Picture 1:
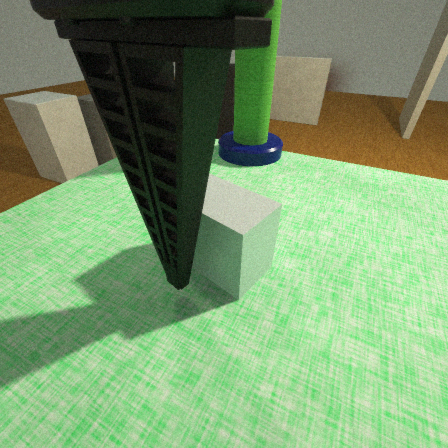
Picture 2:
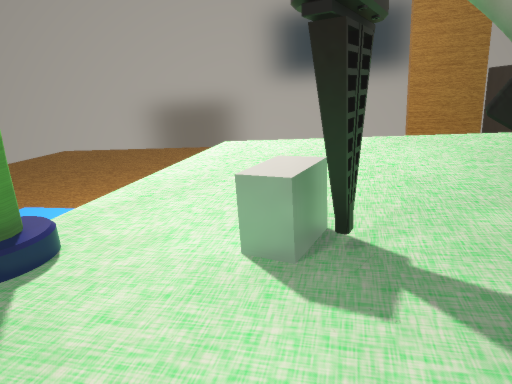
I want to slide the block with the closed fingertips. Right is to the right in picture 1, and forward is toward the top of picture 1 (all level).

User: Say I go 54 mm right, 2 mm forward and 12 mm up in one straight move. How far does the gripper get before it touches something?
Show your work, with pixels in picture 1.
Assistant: Path of the gripper's tip: (178, 281) to (263, 266)
Height above the table: 14 mm to 26 mm
After 27 mm, a finger hits the block at (217, 220).
Answer: About 27 mm
